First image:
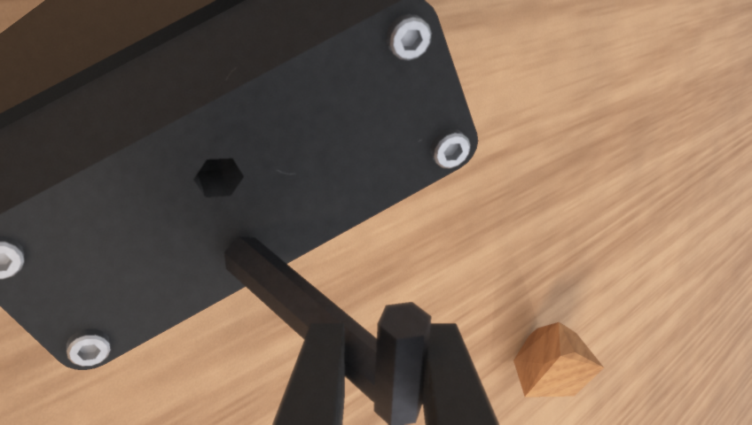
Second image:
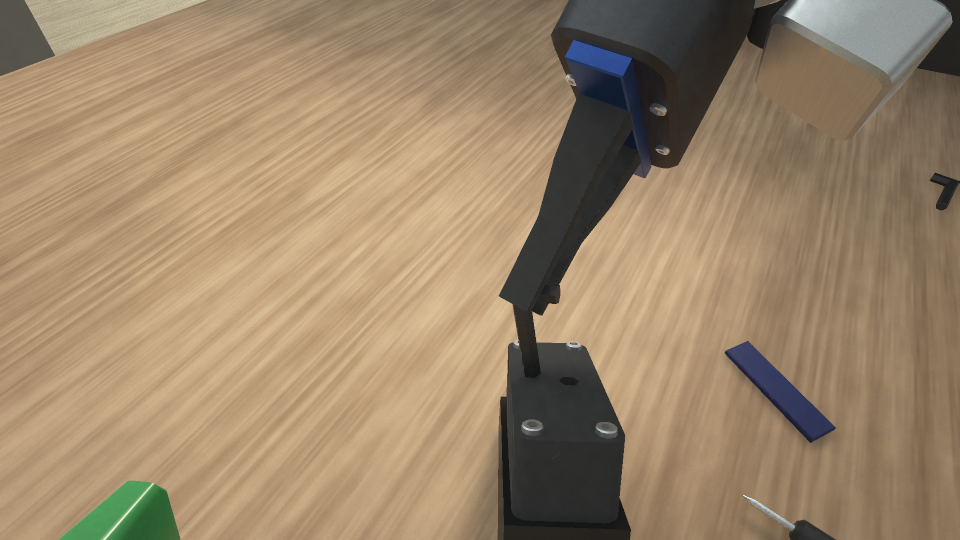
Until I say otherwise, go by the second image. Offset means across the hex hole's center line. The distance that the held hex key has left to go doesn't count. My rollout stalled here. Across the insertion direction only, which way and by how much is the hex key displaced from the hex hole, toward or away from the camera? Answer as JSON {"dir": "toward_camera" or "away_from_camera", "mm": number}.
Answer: {"dir": "away_from_camera", "mm": 2}
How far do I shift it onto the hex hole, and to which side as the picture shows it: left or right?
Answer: 14 mm to the right
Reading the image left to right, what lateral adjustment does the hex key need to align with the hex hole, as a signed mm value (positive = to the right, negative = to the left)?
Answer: +14 mm
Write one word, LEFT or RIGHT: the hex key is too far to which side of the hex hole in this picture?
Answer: LEFT
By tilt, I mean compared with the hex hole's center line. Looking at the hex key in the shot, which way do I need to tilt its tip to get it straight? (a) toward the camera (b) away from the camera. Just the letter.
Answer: a
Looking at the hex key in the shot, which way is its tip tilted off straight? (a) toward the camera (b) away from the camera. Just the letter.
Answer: b
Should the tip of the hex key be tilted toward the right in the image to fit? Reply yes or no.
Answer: no
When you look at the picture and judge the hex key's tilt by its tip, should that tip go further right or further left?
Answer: The tip should go further left.
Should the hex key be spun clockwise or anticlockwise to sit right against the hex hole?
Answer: anticlockwise
